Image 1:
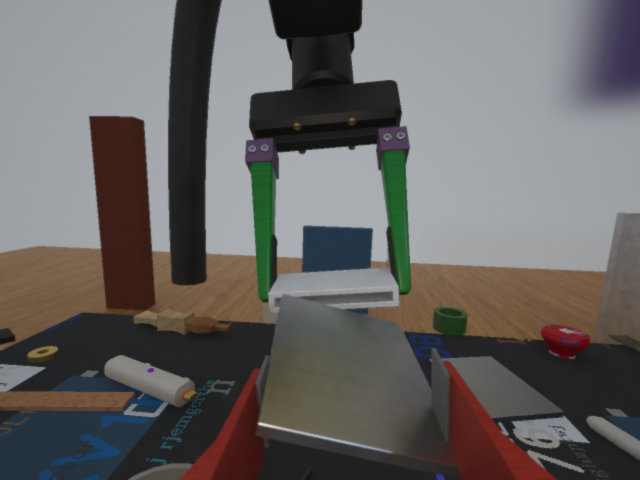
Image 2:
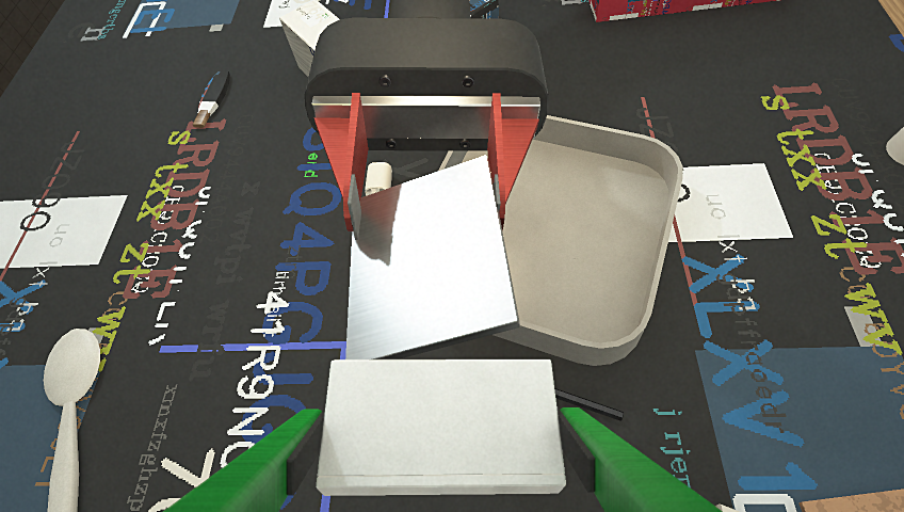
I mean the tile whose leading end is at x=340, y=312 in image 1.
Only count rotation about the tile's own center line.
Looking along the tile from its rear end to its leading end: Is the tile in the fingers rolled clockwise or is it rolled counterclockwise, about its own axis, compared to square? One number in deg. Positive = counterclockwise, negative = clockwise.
-21

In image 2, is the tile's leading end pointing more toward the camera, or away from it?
toward
